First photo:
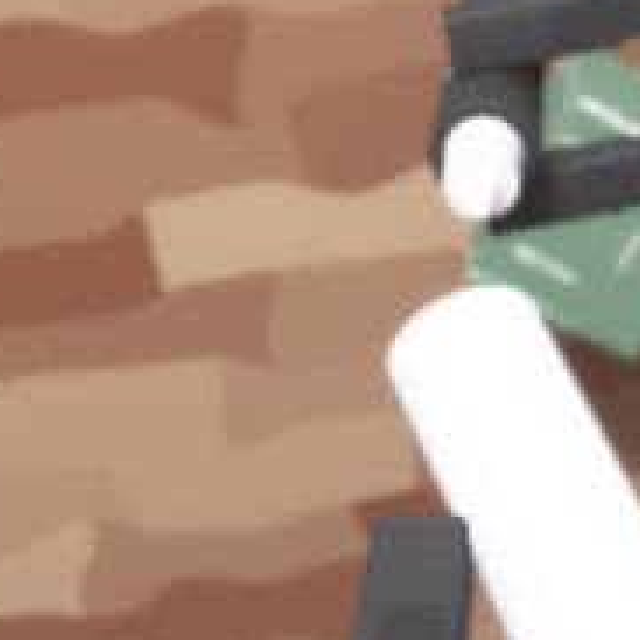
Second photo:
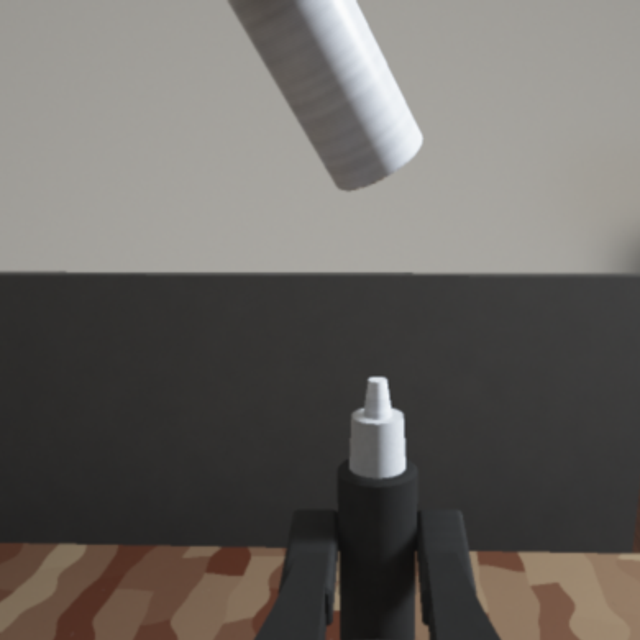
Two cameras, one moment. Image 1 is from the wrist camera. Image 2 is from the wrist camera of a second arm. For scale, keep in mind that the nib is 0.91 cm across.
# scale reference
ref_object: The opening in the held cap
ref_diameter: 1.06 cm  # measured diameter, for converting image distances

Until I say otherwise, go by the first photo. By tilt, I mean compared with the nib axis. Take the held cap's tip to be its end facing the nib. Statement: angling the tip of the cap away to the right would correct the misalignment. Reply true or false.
true

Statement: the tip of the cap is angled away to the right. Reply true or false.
false

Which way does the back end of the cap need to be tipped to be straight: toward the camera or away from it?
The back end needs to be tipped toward the camera.

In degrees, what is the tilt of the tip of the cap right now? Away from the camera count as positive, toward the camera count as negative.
-23°
